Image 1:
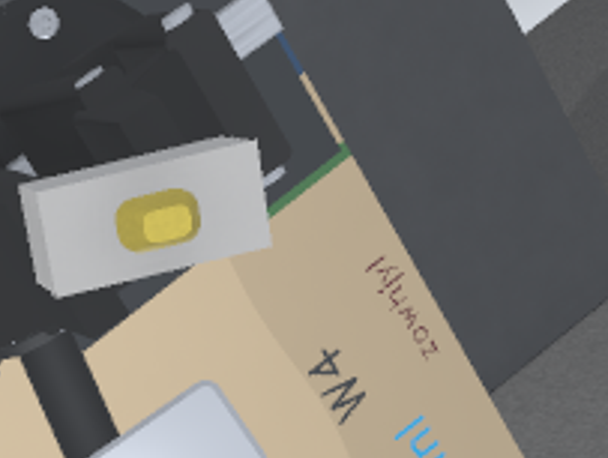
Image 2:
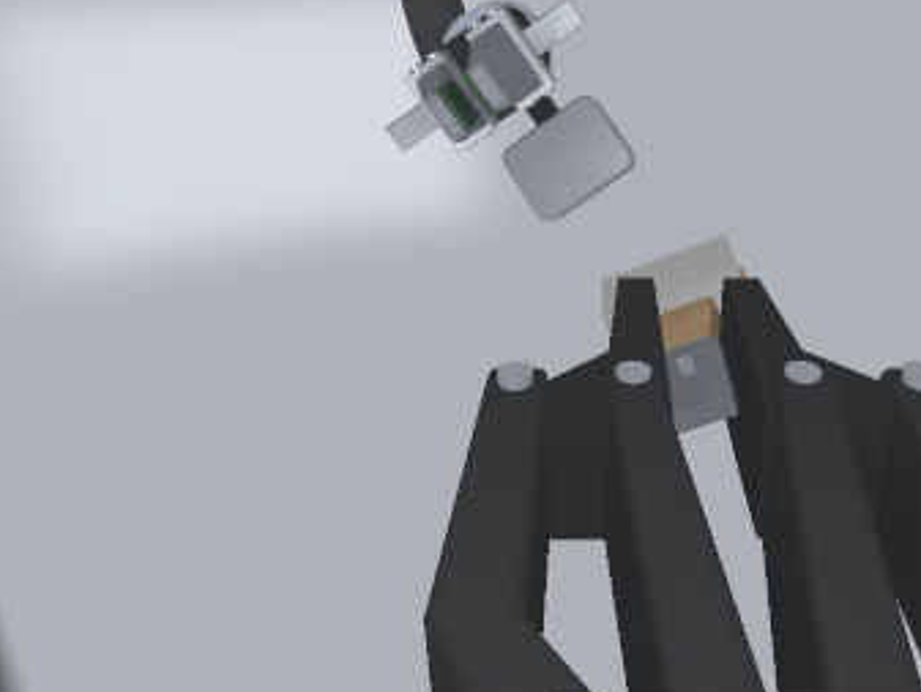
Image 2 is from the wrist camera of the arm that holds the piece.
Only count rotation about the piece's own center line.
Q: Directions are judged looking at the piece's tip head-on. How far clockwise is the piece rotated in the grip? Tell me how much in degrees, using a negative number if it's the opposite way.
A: +22
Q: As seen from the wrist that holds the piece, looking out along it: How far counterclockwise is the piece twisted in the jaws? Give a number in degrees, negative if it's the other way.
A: +22
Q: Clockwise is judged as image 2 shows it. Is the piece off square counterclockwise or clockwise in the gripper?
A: counterclockwise
